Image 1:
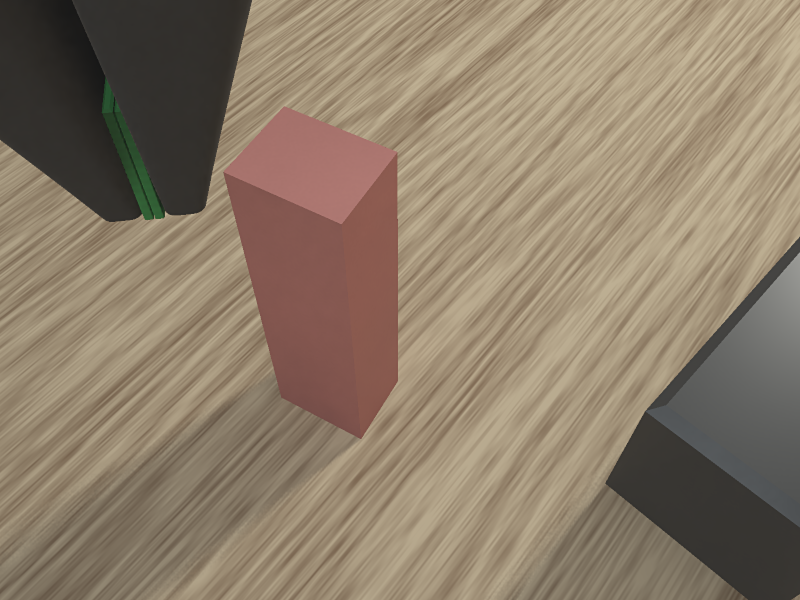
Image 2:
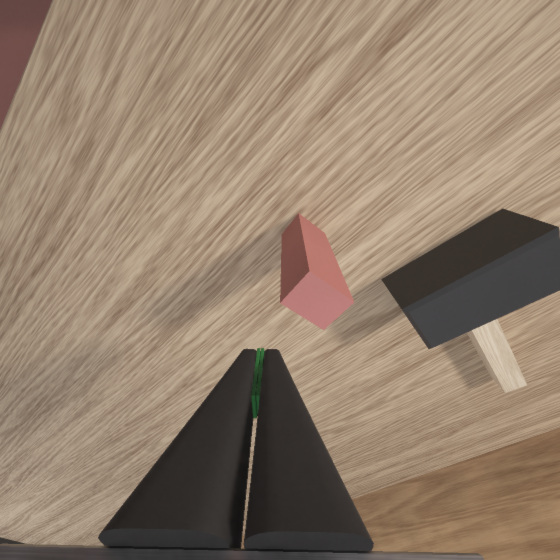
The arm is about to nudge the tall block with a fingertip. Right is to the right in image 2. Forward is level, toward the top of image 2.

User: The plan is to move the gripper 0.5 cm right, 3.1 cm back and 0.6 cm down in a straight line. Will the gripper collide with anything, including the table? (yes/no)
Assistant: no
